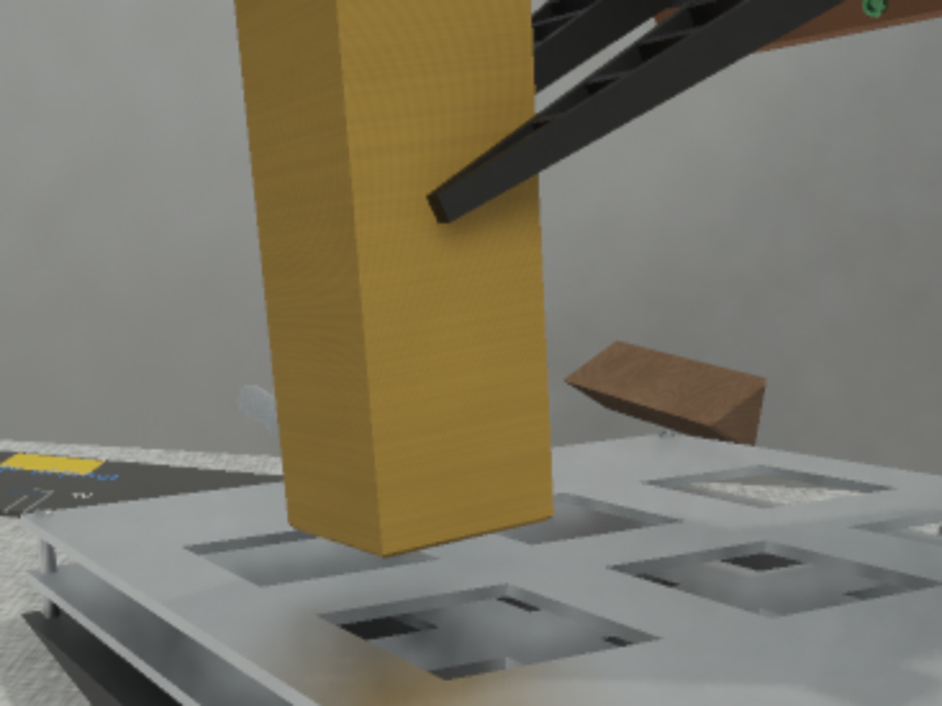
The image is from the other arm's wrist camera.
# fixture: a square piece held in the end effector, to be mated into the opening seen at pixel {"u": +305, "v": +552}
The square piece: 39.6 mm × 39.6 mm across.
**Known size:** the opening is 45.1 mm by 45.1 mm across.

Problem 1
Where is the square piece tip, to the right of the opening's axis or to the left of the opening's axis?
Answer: Right
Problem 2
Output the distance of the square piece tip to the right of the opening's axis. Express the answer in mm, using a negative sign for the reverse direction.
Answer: 24
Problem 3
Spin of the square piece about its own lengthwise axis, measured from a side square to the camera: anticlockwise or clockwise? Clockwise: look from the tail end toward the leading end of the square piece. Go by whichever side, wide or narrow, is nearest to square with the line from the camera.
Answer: Anticlockwise
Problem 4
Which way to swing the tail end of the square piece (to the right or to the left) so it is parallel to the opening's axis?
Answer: Right
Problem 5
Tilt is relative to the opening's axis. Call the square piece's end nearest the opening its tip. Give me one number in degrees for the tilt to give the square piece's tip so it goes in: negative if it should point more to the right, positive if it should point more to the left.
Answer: +4.5°
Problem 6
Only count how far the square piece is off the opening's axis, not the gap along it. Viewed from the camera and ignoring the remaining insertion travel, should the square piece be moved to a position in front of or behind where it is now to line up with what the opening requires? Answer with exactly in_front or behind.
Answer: behind
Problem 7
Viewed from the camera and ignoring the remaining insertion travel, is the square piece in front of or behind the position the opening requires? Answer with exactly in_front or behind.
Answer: in_front
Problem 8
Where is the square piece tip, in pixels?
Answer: (415, 525)
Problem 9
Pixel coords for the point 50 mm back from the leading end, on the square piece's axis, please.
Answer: (397, 281)
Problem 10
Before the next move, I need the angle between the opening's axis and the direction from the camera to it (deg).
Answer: 76.4 deg
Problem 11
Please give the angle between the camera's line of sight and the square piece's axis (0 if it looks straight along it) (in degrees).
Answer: 76.8 deg
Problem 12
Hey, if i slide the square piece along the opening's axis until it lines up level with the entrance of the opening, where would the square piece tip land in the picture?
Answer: (415, 580)
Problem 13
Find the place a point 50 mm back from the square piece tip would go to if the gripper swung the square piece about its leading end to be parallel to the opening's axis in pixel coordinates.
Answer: (417, 280)
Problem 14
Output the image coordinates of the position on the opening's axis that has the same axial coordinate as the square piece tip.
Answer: (304, 502)
